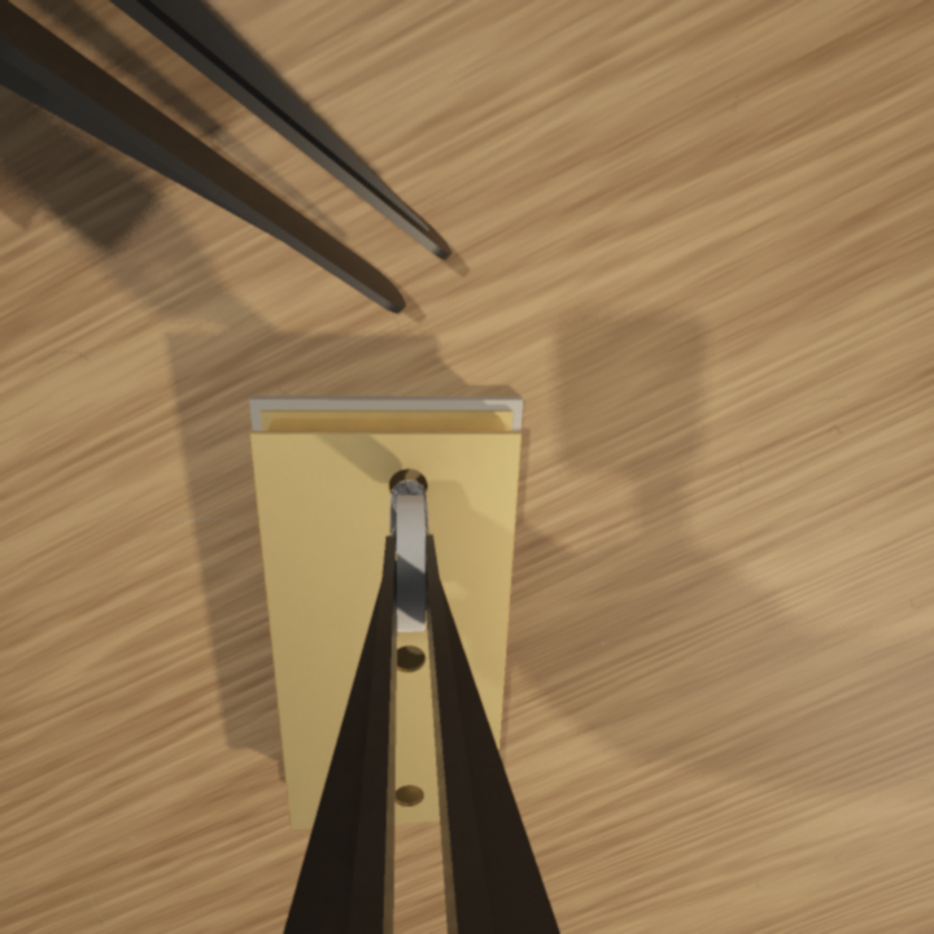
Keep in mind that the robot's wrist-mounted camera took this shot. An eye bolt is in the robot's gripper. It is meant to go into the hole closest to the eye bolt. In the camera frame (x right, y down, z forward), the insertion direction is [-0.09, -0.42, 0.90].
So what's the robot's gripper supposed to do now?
It's lined up and straight, so slide it straight in.
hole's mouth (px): [408, 486]
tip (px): [408, 495]
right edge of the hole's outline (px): [428, 485]
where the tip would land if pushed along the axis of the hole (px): [408, 486]
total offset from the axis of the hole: 0.0000 m
